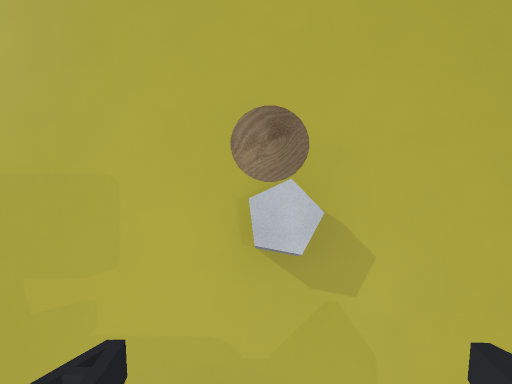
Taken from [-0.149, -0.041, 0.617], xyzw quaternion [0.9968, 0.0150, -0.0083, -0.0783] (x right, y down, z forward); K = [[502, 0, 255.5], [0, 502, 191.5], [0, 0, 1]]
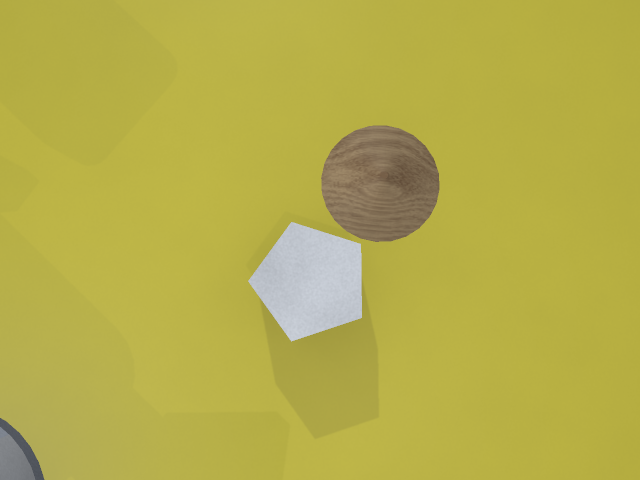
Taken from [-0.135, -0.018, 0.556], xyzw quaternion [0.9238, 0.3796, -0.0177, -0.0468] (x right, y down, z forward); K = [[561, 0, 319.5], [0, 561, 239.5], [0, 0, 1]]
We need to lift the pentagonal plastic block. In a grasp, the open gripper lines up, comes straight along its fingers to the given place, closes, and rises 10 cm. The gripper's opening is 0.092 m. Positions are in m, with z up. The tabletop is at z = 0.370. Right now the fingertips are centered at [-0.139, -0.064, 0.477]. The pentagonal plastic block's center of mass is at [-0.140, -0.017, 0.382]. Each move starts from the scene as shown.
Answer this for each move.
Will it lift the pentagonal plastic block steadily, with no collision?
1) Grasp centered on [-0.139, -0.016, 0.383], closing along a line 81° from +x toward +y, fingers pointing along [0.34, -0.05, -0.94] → Yes
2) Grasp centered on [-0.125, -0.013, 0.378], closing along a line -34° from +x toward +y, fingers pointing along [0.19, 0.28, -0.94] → Yes
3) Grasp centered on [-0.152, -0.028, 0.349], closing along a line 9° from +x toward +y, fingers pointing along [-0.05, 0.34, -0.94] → No
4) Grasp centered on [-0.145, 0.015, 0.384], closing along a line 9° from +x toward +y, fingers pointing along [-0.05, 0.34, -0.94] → No
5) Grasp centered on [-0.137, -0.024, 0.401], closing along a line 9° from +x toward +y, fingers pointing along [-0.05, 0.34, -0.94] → No
